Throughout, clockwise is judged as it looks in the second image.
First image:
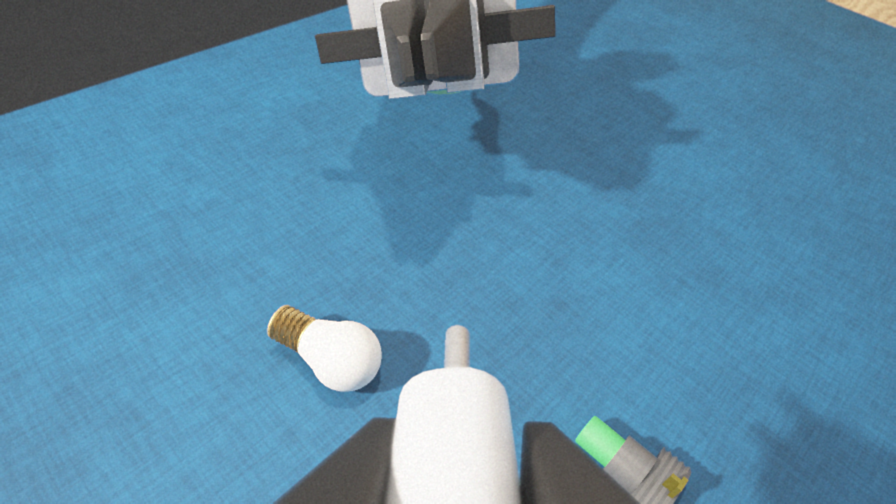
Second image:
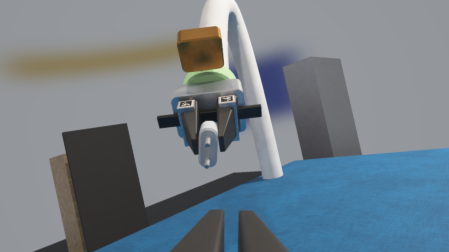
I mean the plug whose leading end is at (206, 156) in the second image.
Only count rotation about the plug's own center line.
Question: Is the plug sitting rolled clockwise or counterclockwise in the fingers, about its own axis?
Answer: Clockwise

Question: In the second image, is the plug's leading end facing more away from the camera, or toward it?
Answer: Toward
